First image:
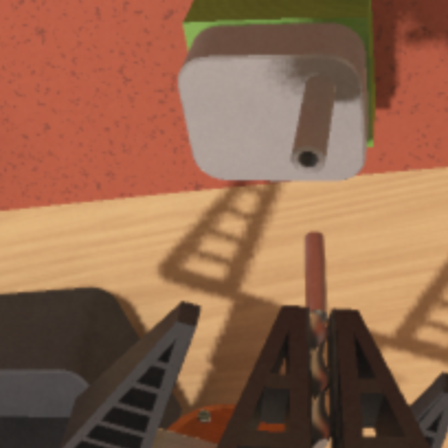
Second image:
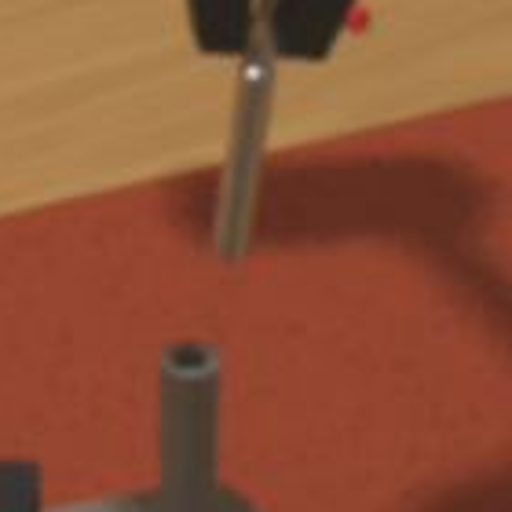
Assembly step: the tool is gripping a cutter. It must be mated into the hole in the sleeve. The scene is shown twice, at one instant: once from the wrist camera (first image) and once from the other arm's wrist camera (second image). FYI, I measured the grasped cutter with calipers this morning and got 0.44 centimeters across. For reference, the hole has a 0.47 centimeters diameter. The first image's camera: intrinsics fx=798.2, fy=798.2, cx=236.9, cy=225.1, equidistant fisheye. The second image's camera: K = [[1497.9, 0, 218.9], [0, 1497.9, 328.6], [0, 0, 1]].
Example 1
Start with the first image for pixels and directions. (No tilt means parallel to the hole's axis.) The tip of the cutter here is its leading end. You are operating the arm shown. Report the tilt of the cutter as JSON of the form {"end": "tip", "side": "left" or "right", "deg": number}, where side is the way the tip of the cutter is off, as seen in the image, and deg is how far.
{"end": "tip", "side": "left", "deg": 7}

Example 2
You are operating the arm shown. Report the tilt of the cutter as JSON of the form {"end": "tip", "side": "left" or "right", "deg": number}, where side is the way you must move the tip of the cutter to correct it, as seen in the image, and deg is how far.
{"end": "tip", "side": "right", "deg": 7}

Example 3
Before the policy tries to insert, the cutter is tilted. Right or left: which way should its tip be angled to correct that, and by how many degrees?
Right, 7 degrees

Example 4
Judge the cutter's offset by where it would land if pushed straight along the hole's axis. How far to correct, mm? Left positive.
4.0 mm

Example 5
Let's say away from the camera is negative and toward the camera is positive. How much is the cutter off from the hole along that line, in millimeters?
-5.2 mm

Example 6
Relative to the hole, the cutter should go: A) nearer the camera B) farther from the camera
A

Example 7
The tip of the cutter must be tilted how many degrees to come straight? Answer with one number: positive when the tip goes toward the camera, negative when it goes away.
+5°
